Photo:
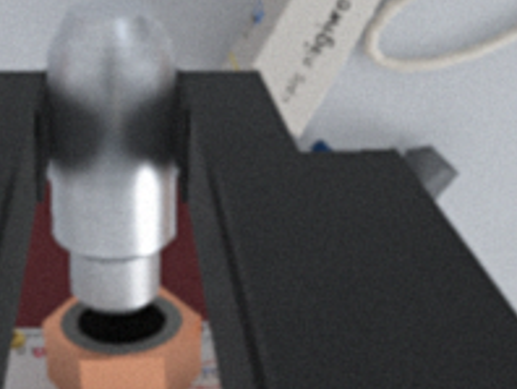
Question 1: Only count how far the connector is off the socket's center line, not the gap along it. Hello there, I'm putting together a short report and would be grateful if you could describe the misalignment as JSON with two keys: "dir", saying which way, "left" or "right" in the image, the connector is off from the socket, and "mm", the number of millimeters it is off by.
{"dir": "left", "mm": 0.8}
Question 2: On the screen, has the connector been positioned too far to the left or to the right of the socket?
It has been positioned too far to the left.
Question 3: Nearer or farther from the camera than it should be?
farther
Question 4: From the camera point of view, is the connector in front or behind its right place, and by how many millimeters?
Behind, 3.5 mm
